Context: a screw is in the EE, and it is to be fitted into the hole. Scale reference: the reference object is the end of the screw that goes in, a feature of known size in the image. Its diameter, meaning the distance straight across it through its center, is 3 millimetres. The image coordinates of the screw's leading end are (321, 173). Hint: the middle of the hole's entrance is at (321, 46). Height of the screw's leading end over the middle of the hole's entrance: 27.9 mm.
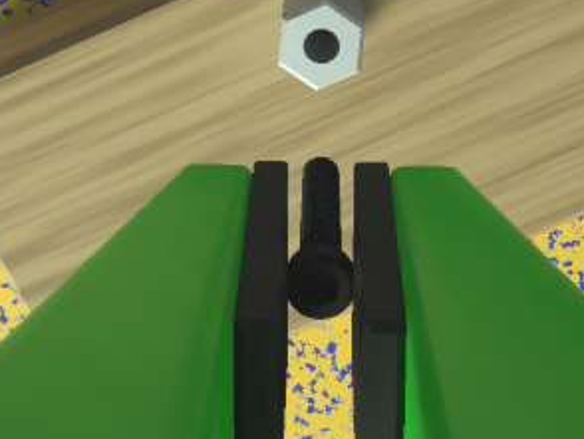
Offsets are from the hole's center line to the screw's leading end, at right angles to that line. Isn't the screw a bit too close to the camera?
No

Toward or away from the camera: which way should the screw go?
Toward the camera

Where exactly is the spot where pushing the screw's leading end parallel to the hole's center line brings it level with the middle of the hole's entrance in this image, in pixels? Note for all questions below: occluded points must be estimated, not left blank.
(321, 68)

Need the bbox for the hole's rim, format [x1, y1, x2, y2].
[303, 28, 339, 63]

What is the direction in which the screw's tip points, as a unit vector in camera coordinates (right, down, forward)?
[0.02, -0.23, 0.97]

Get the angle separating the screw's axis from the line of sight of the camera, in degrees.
21°

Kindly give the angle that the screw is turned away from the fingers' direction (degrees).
0°

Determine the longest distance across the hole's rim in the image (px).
36 px

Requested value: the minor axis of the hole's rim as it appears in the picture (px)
35 px

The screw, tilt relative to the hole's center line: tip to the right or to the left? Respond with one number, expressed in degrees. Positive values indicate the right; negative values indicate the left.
0

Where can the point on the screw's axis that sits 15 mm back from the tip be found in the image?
(320, 252)
